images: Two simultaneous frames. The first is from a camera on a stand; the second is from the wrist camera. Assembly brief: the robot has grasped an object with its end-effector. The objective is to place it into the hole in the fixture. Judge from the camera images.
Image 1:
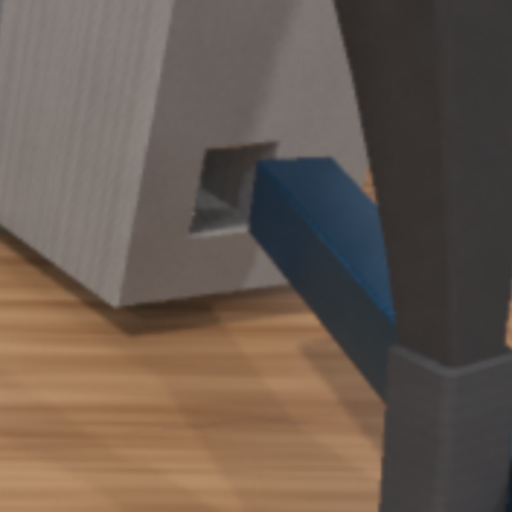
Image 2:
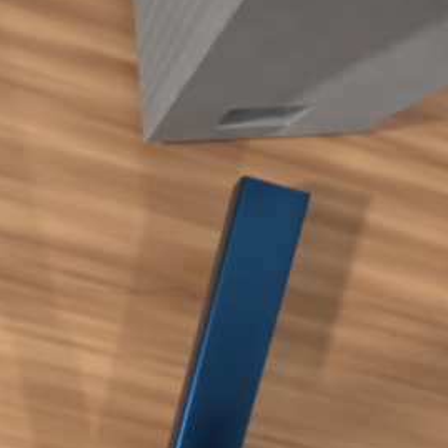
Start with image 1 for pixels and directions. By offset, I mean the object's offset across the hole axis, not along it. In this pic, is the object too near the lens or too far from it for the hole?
Too near
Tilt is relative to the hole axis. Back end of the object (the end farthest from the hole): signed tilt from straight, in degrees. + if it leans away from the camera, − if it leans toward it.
-16°
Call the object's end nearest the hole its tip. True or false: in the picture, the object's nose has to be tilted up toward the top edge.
False
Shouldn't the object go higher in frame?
No
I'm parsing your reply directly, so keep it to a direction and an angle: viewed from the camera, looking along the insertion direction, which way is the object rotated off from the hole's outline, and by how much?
counterclockwise 5°
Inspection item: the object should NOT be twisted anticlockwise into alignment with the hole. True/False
True
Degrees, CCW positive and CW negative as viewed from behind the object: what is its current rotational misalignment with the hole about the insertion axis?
5°
